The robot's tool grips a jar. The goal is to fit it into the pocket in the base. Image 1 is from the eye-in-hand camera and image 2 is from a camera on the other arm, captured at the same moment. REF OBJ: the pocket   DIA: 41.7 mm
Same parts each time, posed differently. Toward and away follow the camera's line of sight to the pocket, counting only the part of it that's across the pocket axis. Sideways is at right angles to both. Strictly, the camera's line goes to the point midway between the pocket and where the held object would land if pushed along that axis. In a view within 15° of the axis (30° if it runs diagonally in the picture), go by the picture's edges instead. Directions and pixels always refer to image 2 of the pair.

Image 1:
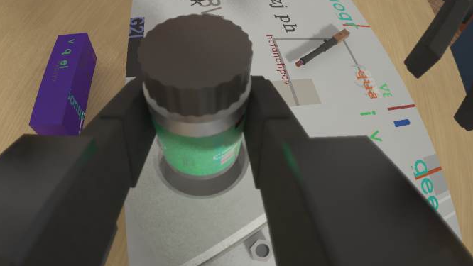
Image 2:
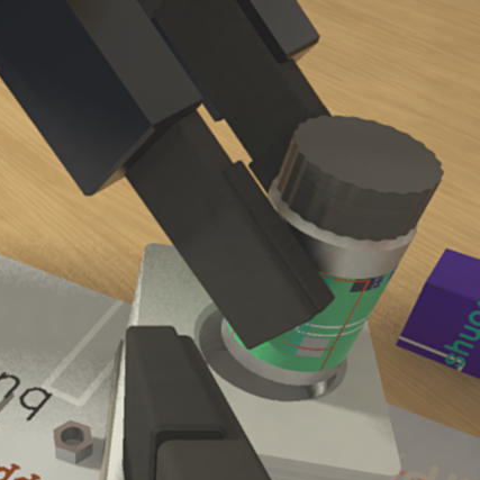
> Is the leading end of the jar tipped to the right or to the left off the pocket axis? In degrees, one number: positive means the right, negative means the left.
0
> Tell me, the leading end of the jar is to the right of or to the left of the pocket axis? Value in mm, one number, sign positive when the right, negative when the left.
2.5
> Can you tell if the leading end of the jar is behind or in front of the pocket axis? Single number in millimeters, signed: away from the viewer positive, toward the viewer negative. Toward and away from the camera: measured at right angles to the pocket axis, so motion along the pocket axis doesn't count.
-0.6
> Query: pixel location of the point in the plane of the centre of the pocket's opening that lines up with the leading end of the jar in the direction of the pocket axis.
(277, 348)

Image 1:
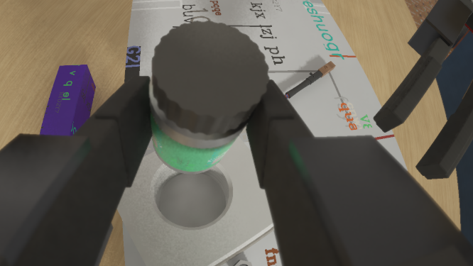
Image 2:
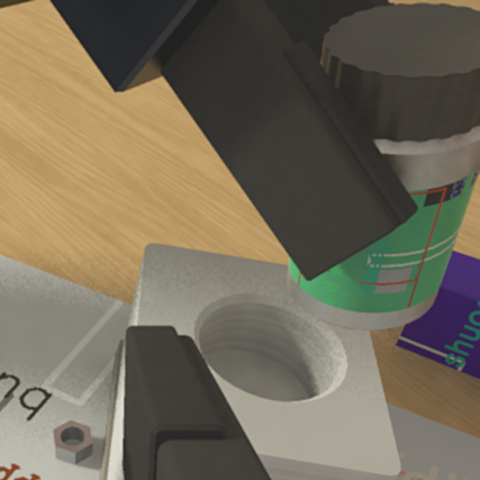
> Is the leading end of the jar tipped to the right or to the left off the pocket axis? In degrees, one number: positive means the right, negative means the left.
12
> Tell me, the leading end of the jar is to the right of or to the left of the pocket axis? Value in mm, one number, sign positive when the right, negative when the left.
14.6
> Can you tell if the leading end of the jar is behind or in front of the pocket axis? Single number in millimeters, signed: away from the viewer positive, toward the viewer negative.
-2.2
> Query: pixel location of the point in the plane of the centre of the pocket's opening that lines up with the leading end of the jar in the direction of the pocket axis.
(315, 368)

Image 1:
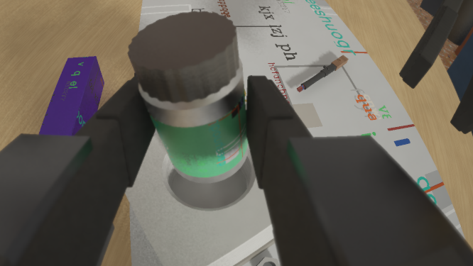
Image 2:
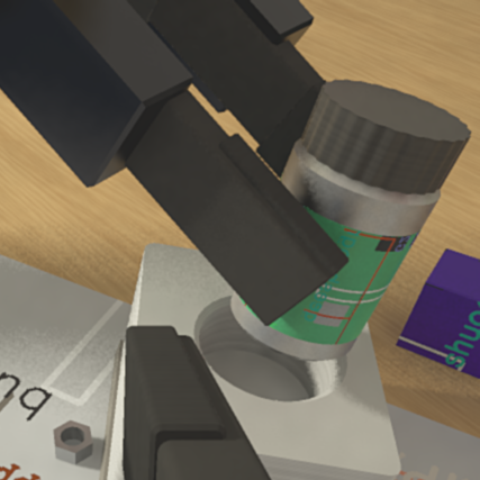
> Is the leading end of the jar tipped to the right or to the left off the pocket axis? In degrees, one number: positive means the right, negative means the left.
-2
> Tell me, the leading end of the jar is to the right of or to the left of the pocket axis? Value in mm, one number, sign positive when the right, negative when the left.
2.6
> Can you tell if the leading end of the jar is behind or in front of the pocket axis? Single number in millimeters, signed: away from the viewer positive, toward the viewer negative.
-0.9
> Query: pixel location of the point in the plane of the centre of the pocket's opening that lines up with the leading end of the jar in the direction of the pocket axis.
(277, 349)

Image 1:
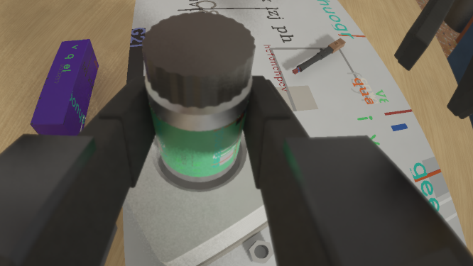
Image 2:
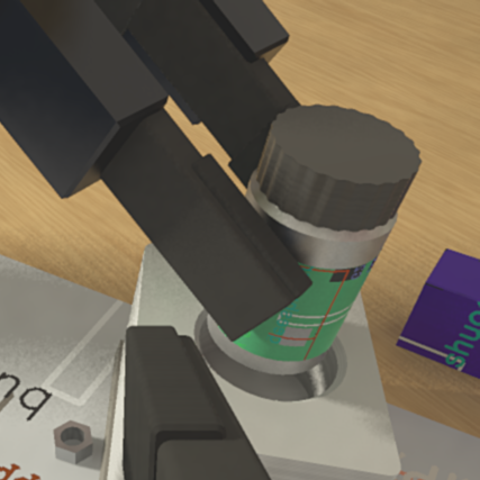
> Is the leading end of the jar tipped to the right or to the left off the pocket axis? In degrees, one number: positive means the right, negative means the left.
0
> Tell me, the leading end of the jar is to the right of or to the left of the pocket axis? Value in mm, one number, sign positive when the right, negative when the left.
-2.3
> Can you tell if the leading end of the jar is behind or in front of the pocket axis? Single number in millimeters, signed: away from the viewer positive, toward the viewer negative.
0.5
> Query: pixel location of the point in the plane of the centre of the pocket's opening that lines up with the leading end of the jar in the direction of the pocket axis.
(263, 340)

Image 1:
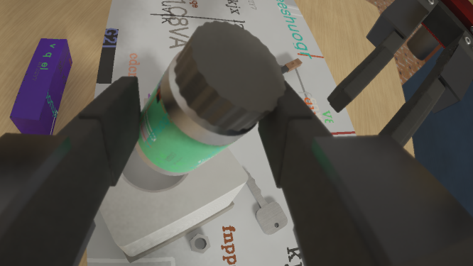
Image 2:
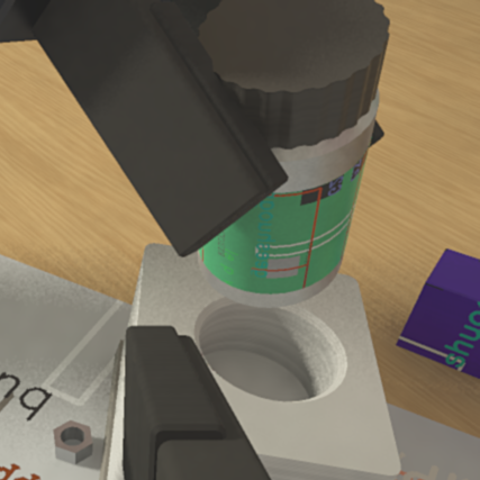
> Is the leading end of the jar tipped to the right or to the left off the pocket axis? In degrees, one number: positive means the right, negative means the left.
10
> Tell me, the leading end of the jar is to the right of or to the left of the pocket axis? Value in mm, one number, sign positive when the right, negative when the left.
-9.5
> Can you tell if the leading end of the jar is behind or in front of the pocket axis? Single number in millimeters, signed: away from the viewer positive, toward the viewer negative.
-6.2
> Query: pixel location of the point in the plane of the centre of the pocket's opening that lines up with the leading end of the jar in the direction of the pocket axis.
(234, 345)

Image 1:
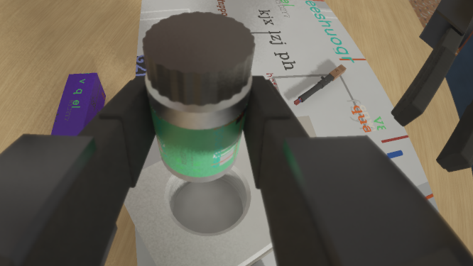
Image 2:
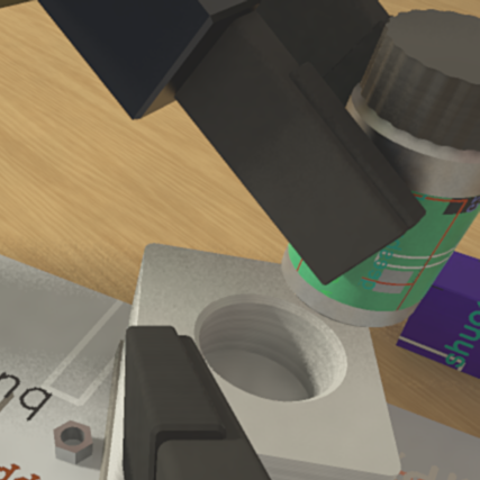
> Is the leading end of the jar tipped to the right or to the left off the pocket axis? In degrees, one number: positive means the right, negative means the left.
-1
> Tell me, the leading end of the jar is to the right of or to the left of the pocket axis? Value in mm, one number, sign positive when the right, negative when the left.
11.5
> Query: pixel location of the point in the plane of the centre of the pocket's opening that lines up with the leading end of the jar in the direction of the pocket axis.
(308, 357)
